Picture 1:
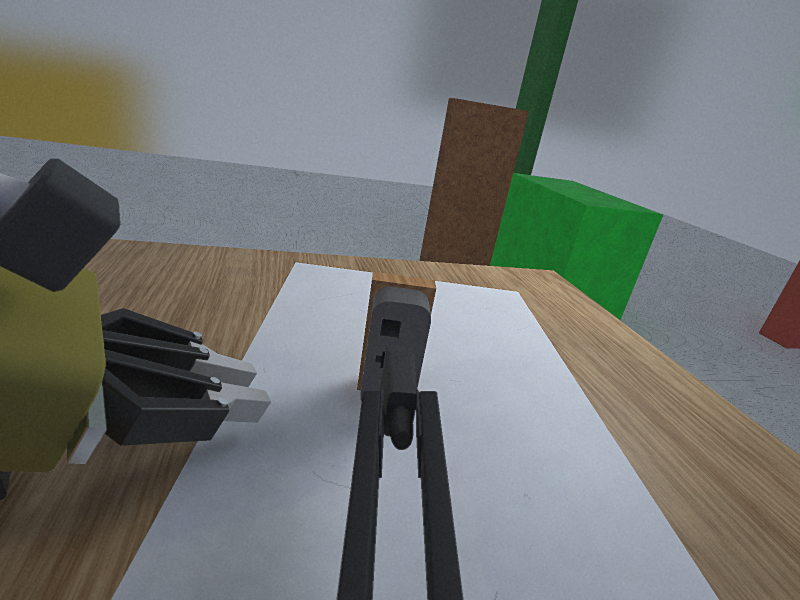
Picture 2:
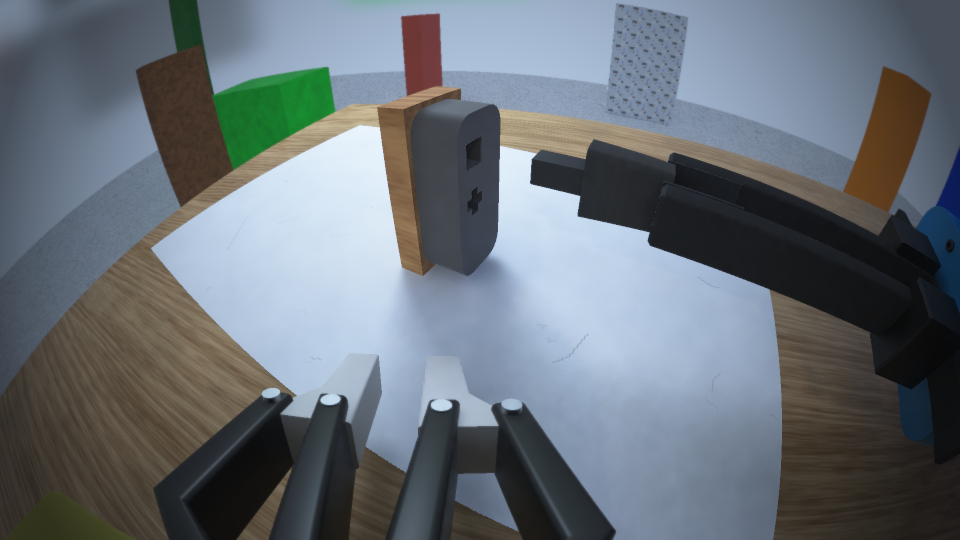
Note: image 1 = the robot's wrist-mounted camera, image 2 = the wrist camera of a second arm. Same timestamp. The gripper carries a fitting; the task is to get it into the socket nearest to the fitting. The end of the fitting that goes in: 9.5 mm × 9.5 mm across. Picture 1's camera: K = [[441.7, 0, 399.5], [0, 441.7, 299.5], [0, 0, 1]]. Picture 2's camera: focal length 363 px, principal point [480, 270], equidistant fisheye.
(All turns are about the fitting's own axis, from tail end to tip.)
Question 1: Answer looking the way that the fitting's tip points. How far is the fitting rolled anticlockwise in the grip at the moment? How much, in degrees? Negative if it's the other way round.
-8
